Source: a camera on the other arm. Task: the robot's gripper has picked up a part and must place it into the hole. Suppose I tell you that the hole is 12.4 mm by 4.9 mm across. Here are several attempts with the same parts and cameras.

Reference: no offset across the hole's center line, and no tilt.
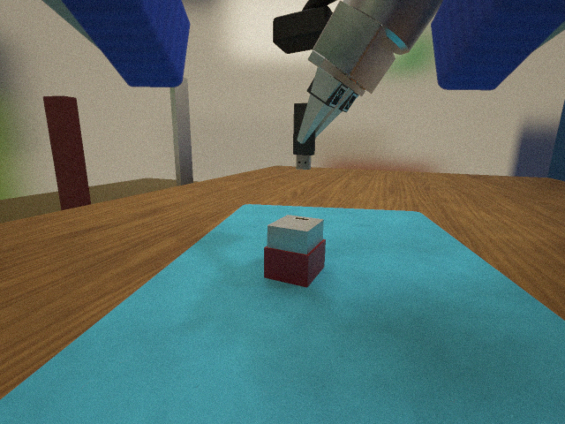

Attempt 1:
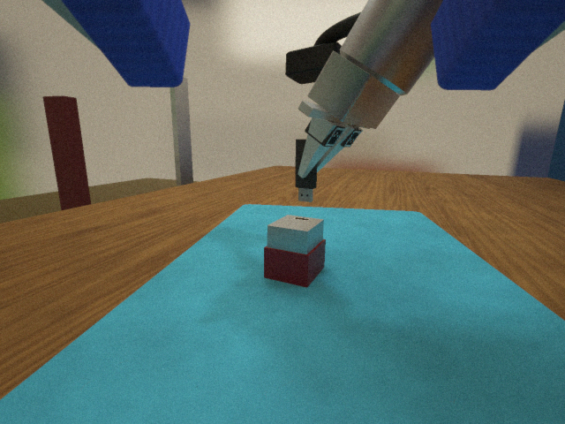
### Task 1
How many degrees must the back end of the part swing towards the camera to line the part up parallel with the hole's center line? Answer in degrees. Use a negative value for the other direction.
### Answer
-1
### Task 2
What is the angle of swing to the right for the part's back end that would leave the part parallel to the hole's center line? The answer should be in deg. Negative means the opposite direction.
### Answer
1
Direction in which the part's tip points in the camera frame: [0.00, 0.97, 0.25]

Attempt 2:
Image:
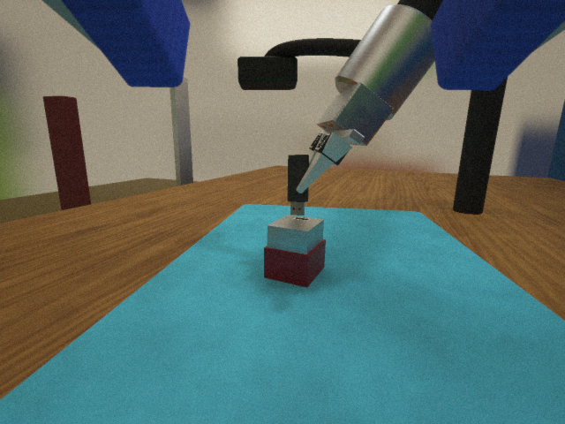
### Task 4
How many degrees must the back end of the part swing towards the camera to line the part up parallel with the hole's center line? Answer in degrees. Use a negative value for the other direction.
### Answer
9
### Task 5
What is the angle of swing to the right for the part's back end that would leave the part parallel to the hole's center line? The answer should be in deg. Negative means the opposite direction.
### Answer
1
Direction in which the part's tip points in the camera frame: [-0.01, 1.00, 0.07]

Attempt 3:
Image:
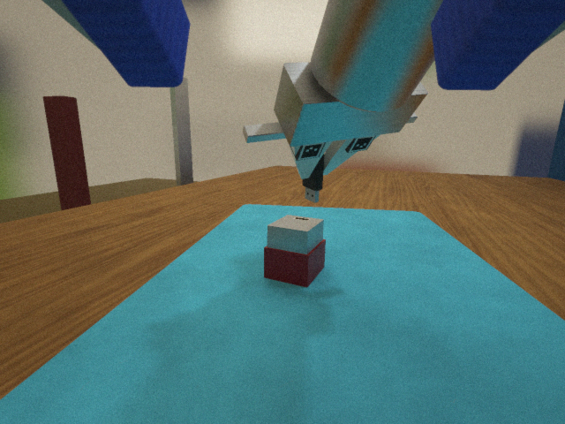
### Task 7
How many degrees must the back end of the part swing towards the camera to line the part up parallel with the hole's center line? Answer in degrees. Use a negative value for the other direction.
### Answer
-15
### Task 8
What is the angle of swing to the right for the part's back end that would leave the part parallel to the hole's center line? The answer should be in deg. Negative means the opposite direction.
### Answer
0
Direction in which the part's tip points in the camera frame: [0.01, 0.88, 0.48]

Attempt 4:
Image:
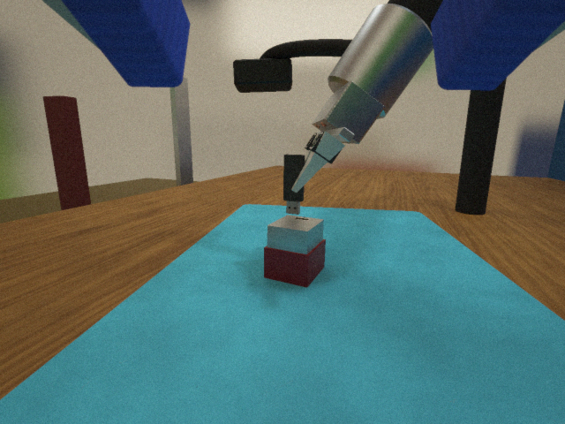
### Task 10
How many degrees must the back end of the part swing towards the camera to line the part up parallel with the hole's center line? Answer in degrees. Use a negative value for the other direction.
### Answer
0
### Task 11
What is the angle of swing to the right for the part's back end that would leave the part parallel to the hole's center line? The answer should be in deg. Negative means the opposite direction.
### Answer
0
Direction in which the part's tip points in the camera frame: [-0.01, 0.97, 0.24]

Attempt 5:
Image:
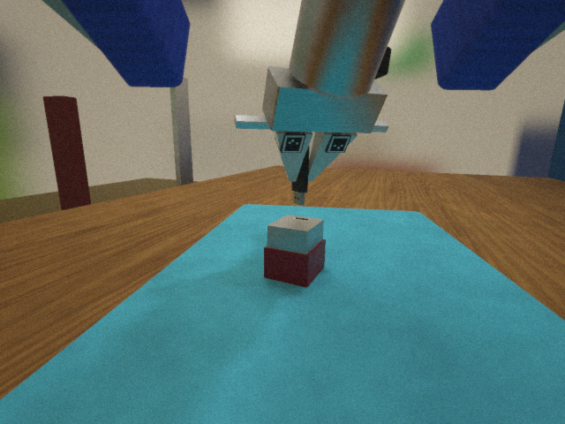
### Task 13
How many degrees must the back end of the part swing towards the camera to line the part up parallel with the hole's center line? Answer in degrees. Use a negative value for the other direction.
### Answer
1
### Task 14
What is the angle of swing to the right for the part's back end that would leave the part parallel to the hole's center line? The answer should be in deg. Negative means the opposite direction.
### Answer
-1
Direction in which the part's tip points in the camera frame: [-0.03, 0.98, 0.21]
